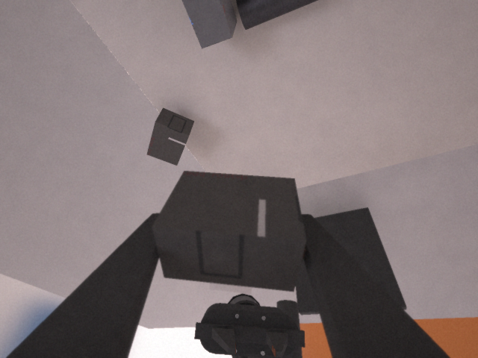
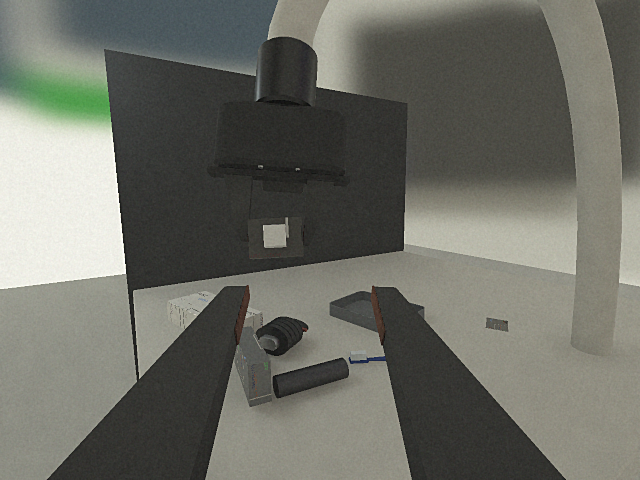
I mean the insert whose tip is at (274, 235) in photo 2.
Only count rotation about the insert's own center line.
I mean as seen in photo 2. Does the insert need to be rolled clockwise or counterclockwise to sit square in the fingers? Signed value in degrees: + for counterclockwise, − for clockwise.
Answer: -6.7
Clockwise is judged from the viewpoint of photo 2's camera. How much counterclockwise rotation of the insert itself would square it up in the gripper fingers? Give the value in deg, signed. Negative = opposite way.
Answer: -6.7
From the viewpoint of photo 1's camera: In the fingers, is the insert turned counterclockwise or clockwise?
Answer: Clockwise
